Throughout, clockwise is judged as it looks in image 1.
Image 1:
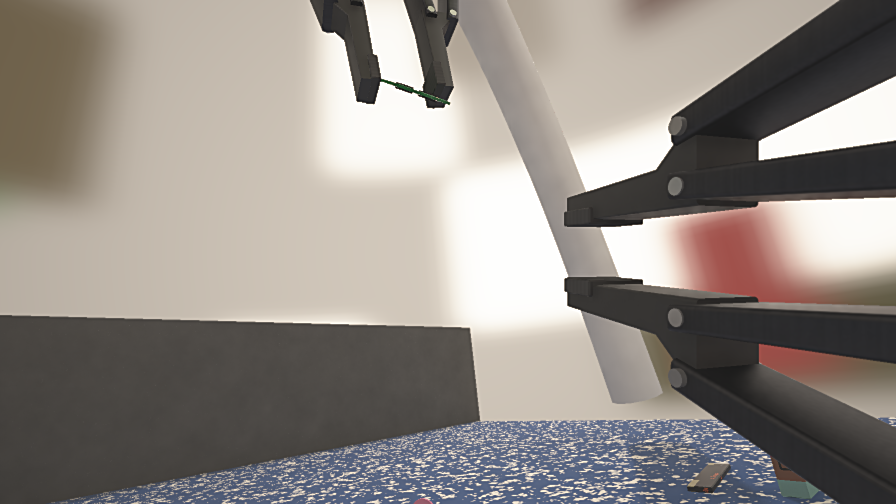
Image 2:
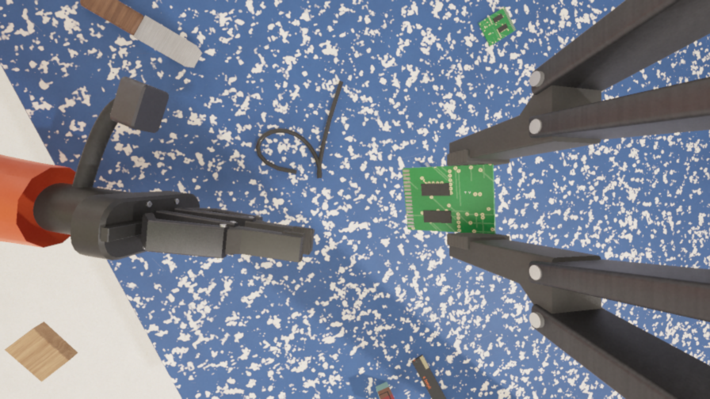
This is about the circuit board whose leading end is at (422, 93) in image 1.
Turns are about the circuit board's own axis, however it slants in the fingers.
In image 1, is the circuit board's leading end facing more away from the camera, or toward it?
Toward
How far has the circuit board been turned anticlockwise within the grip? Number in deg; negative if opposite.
-13
